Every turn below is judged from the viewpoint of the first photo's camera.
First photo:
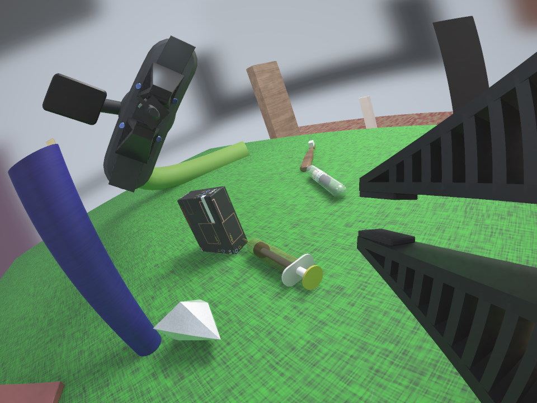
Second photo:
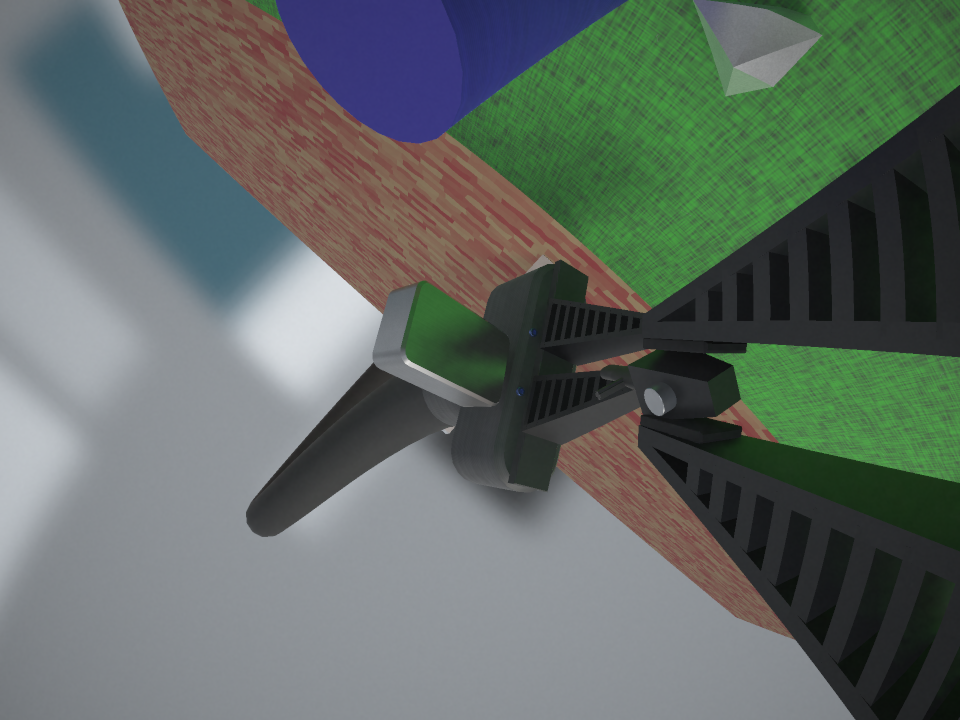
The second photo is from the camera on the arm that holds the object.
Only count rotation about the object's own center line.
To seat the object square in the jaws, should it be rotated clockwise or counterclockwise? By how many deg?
23.0° counterclockwise
